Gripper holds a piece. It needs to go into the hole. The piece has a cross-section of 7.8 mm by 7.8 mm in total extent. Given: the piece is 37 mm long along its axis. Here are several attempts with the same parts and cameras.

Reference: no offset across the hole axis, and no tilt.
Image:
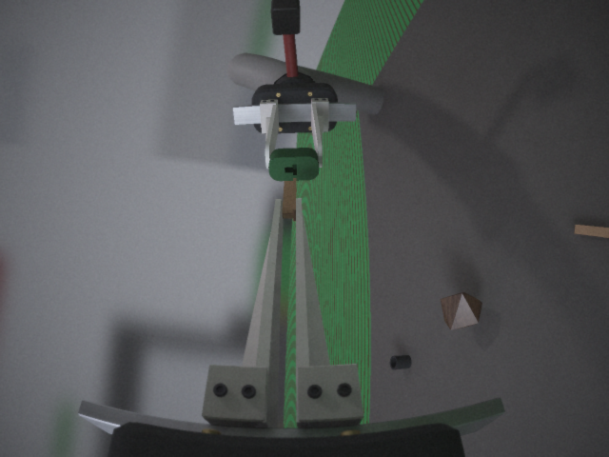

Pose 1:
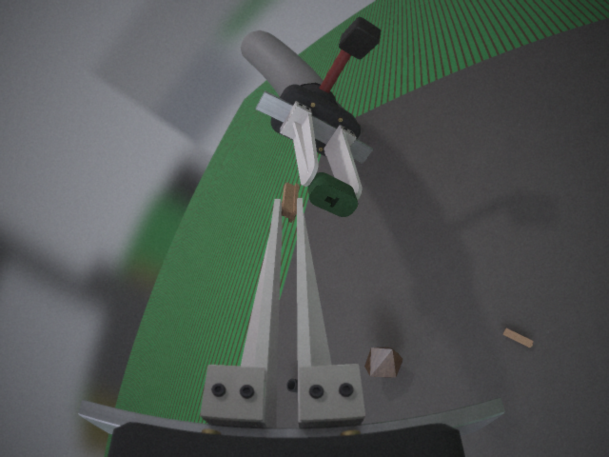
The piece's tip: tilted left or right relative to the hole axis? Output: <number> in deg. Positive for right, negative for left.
2

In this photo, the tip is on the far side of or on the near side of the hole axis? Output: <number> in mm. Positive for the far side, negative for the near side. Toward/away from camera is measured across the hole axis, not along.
-16.6

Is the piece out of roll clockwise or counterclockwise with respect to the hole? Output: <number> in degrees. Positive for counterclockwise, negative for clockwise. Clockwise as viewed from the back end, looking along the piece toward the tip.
3
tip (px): (290, 186)

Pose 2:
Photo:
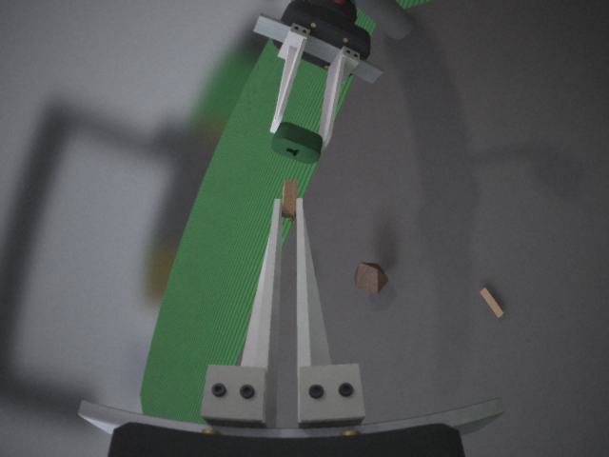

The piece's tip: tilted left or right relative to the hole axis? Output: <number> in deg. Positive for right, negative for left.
-5

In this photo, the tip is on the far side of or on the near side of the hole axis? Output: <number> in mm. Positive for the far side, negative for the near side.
-4.4
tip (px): (290, 182)

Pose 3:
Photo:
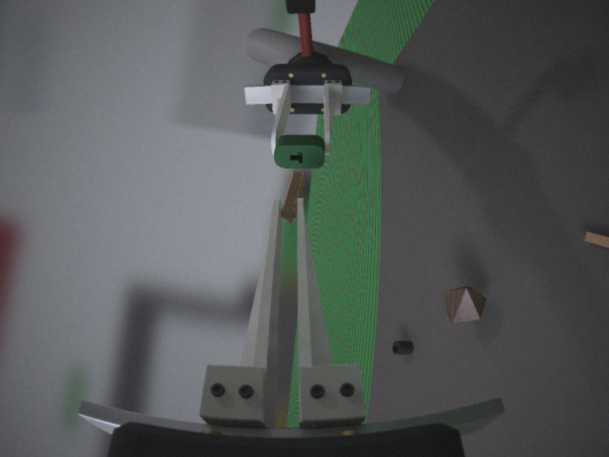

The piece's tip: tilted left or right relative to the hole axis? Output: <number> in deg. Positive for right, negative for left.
5

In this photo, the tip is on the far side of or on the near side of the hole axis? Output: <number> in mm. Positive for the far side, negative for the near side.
-0.5

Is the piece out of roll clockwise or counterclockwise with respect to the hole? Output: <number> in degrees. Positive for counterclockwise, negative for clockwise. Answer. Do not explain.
-26
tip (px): (298, 174)

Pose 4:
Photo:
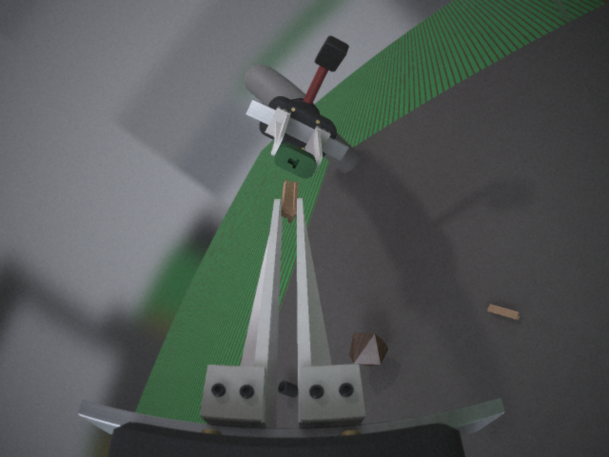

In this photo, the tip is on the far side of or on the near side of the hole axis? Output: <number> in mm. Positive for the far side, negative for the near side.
-3.1

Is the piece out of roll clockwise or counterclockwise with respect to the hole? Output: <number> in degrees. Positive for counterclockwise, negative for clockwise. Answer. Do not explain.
0
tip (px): (290, 183)

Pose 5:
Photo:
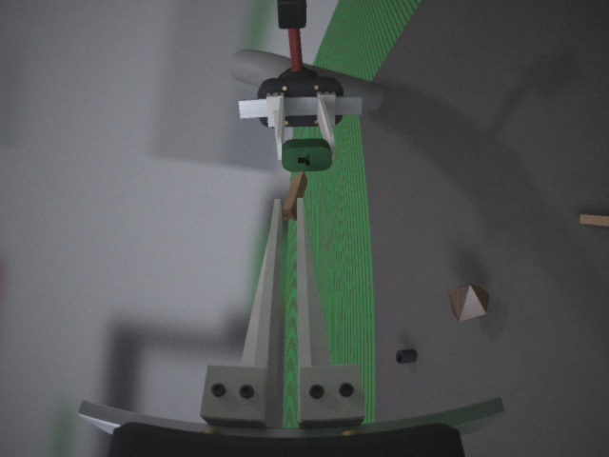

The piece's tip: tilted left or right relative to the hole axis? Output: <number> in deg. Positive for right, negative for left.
14

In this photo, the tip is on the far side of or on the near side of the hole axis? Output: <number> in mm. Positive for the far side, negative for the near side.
1.1

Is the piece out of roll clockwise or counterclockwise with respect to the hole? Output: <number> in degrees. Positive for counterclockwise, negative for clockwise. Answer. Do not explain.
21
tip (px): (300, 176)

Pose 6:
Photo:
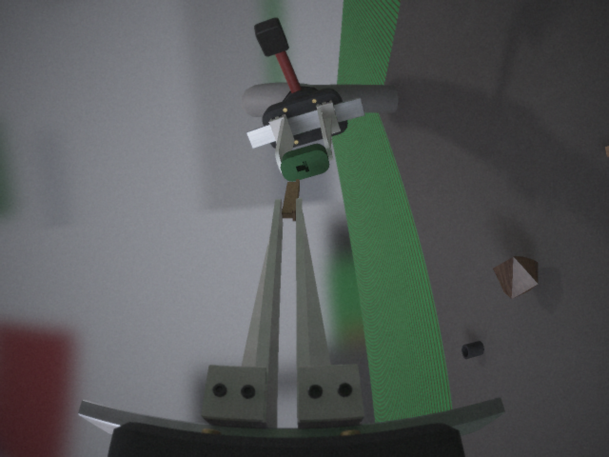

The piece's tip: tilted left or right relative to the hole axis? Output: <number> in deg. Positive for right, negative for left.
2

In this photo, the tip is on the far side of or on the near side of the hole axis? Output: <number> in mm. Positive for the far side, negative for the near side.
1.6

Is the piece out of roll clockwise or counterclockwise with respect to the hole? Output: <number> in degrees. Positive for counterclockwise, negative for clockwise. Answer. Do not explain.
-17
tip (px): (293, 183)

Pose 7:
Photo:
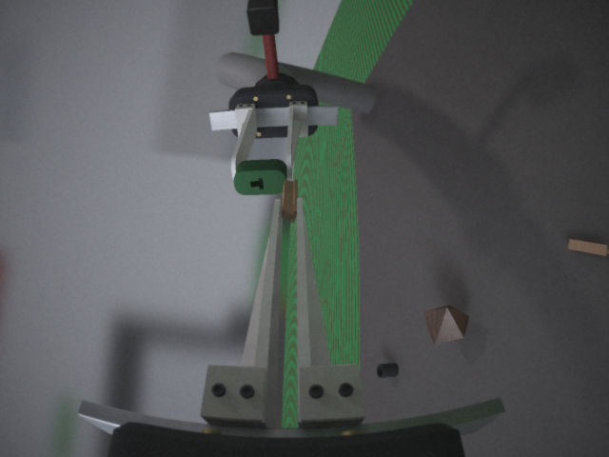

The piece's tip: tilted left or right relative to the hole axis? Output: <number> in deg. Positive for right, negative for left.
0

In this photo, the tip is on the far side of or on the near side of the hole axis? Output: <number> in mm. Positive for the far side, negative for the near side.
-5.1

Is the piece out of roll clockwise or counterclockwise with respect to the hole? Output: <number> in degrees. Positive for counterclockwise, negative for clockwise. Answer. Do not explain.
-18
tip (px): (290, 182)
